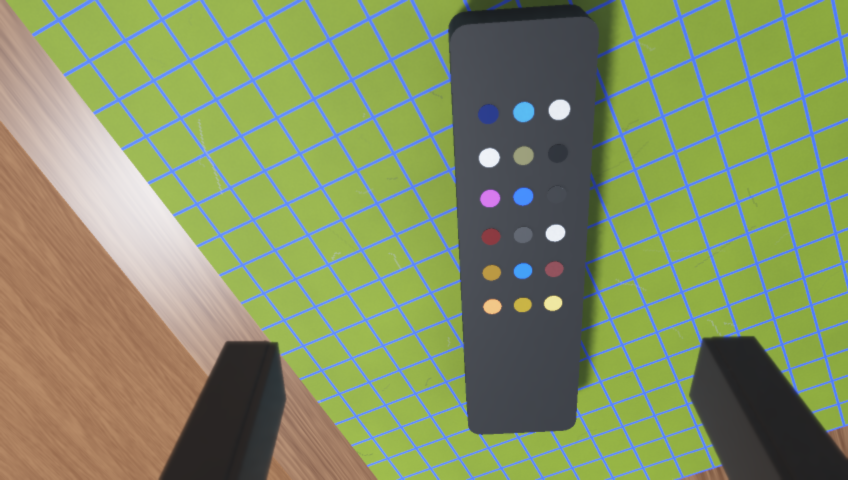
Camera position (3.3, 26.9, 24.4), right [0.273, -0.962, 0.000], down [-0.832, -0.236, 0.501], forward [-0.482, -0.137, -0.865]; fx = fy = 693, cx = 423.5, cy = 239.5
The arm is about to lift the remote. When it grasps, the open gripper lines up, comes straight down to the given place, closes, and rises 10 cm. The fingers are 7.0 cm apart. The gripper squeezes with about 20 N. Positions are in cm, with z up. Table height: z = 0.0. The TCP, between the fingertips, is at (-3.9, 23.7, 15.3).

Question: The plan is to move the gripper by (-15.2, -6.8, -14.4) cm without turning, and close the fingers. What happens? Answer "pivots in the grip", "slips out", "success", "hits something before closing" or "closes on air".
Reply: closes on air

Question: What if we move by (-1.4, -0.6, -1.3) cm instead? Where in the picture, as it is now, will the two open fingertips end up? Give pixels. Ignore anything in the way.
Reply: (309, 387) and (665, 384)
